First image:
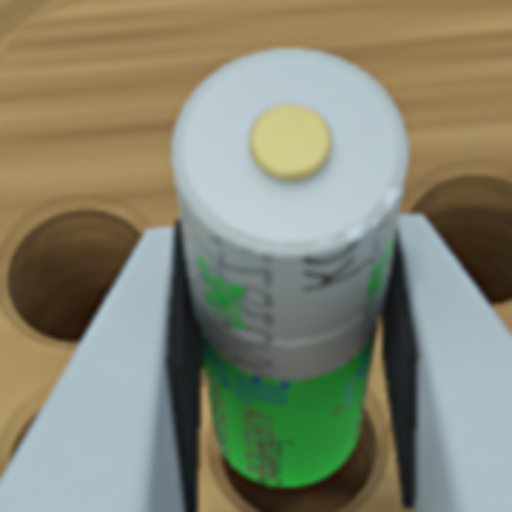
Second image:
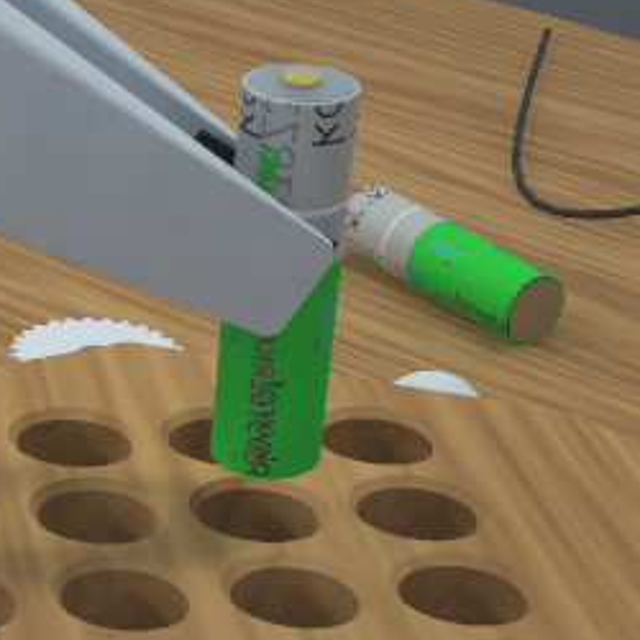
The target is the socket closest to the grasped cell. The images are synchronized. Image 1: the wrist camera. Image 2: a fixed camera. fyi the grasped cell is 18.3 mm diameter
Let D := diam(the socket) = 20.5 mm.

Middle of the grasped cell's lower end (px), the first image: (286, 415)
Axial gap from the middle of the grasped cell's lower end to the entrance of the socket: 9.6 mm
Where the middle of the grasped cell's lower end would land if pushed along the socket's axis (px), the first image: (288, 440)

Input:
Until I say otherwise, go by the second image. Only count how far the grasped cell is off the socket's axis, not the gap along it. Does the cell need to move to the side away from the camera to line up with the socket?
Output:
No
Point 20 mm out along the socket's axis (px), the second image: (272, 401)
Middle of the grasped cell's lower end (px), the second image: (264, 454)
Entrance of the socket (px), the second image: (259, 508)
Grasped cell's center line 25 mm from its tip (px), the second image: (278, 318)
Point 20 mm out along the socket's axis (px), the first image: (295, 384)
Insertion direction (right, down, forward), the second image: [-0.04, 0.87, 0.49]
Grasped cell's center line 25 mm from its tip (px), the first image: (287, 339)
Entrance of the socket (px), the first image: (298, 441)
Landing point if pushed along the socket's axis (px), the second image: (258, 504)

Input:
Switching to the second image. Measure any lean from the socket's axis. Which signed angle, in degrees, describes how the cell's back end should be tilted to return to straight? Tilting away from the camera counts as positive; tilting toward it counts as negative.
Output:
+2°

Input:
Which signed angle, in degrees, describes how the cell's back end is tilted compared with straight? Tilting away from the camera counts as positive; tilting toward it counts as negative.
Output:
-2°

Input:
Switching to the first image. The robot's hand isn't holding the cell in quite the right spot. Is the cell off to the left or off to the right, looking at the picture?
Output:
It's off to the left.

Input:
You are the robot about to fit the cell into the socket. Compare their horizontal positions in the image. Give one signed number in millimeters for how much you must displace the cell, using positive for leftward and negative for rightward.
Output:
-1.2 mm
